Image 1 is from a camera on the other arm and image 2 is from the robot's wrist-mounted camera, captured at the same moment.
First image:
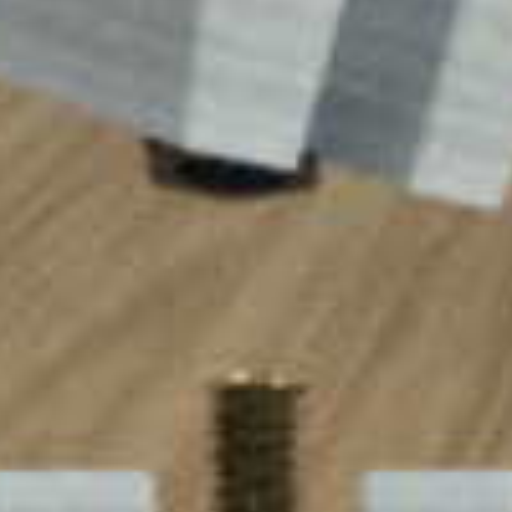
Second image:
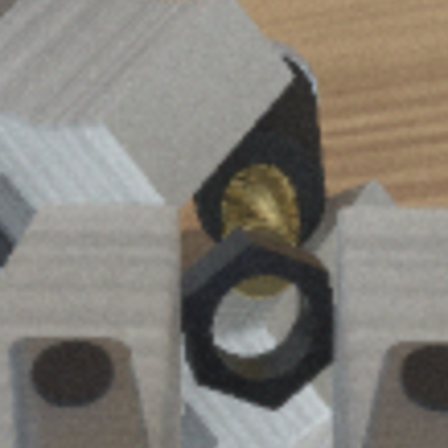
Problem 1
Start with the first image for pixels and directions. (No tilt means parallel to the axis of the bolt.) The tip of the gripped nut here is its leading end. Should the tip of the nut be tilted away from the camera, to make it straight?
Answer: Yes

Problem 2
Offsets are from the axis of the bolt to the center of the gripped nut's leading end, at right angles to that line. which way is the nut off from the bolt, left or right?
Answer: left
